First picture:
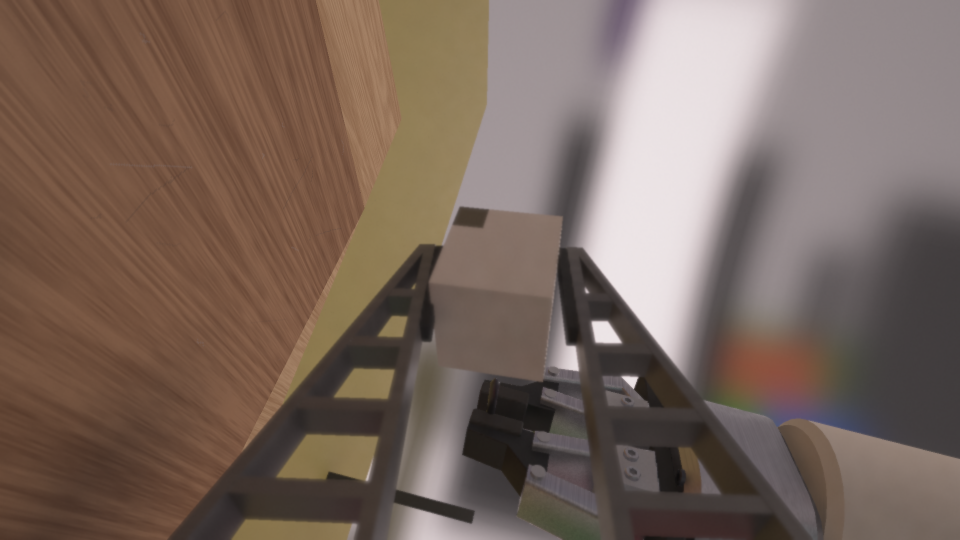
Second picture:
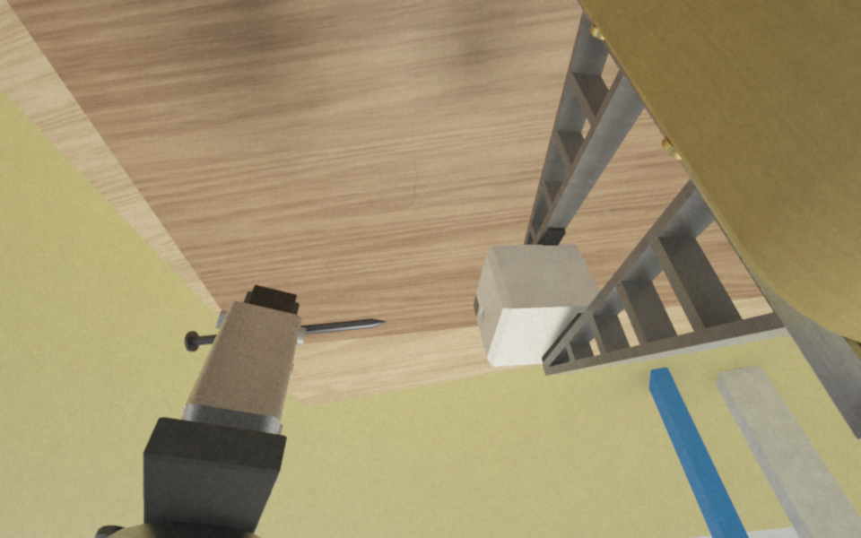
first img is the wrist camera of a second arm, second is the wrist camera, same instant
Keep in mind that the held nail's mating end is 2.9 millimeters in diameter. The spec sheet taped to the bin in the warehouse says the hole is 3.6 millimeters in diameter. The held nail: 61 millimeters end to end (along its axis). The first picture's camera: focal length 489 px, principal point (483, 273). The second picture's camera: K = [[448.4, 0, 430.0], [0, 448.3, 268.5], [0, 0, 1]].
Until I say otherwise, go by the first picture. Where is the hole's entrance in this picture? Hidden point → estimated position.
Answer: (497, 318)

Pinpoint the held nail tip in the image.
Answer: (495, 378)

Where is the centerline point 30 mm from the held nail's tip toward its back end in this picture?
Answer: (490, 412)

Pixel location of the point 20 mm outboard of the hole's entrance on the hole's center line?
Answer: (496, 366)

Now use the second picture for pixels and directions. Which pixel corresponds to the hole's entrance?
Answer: (482, 314)

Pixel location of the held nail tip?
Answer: (386, 321)

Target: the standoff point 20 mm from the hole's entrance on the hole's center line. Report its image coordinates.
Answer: (417, 317)

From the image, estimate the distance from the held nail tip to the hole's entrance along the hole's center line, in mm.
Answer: 29.0 mm

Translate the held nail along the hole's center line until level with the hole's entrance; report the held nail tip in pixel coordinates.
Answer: (480, 317)

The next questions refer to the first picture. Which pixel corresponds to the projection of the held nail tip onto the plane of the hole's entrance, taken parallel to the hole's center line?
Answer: (496, 311)

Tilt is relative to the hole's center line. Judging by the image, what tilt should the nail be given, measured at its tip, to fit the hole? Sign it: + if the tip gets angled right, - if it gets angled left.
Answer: -3°

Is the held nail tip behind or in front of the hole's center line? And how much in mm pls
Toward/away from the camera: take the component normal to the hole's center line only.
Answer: behind, 2.4 mm

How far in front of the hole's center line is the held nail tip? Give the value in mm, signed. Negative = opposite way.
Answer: -2.4

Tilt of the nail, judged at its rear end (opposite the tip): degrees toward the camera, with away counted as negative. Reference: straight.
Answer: -13°

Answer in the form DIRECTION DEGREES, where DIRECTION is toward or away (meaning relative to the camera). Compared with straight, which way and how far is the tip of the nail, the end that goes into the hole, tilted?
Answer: toward 13

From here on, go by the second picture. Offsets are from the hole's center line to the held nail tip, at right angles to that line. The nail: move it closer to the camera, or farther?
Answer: Closer

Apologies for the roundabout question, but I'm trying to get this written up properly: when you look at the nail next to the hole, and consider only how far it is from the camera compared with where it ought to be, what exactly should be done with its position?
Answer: Move it closer to the camera
